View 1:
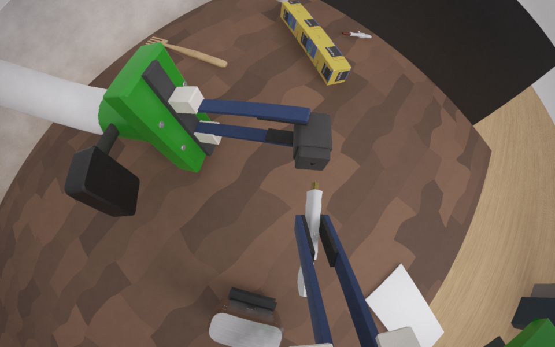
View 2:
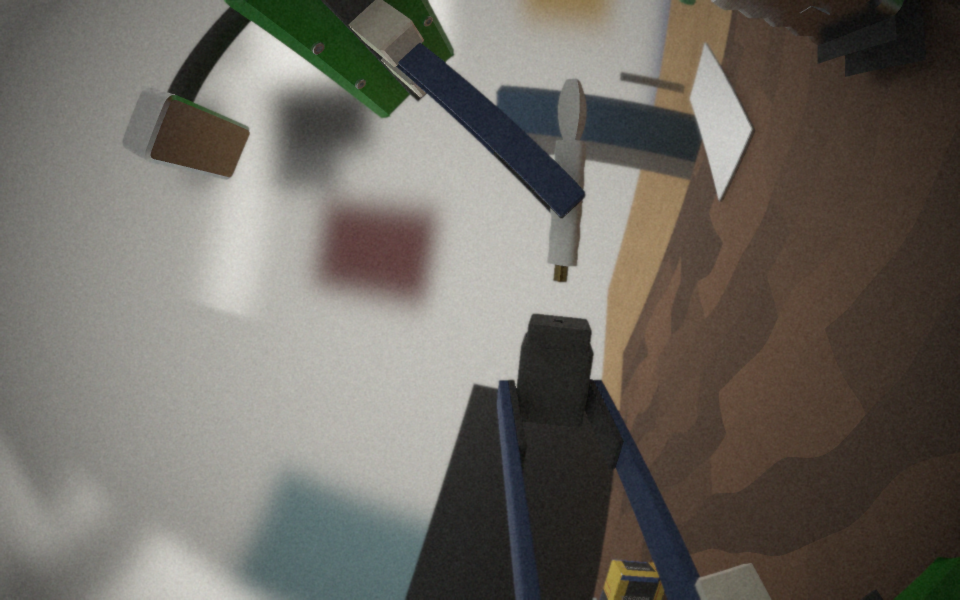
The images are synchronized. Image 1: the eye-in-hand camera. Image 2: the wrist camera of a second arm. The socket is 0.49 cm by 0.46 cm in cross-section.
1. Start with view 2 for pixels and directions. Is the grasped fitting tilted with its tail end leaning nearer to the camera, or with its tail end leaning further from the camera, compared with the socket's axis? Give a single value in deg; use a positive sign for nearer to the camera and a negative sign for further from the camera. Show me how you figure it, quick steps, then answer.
Leading end at [560, 281]
50 mm back along its center line: [571, 123]
If it were straight, that would be at [571, 125]
The difference has a component of 3.0 px nearer to the camera
At about 0.93 px/mm, that's 3.0 / 0.93 = 3.2 mm
Its tail end leans asin(3.2 / 50) = 4° that way, so its leading end points further from the camera
Answer: 4
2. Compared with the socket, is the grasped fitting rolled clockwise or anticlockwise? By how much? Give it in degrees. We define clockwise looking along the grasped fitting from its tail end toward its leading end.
Unclear from this view: somewhere between 46 degrees clockwise and 13 degrees clockwise. I'd look again from closer, or from another side.
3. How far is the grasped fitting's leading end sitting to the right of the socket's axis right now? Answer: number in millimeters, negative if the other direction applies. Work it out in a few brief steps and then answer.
Leading end at [560, 281], socket at [560, 321]
Gap along the axis ≈ 12.3 mm
Pushed straight in, it lands at [556, 319]
Its miss has a component of 4.1 px to the left
Scale that way ≈ 3.14 px/mm
Offset = 4.1 / 3.14 = 1.3 mm
Answer: -1.3
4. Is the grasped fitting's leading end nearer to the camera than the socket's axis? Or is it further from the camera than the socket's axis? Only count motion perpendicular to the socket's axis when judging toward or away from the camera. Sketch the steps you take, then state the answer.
View 2: leading end at [560, 281], socket at [560, 321]
View 1: leading end at [315, 182], socket at [311, 164]
Let g be the gap along the axis, d the offset away from view 2's camera, and s the offset to the right in view 2
s ≈ -1.3 mm
In view 2 it looks 12.4 mm out along the axis: 0.98 g + 0.19 d = 12.4
In view 1 it looks 2.0 mm across the axis (right is positive): 0.97 d - 0.23 s = 2.0
Solving: g = 12.3 mm, d = 1.8 mm
Answer: Further
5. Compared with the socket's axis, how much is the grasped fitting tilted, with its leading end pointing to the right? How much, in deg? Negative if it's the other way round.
0
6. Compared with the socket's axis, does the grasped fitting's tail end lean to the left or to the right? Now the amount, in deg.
0 degrees
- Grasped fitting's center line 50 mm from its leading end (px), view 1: [307, 270]
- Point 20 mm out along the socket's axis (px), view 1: [311, 196]
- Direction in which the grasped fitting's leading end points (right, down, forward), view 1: [0.12, -0.93, 0.35]
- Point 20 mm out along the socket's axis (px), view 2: [566, 257]
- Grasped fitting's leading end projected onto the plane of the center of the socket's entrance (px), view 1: [315, 163]
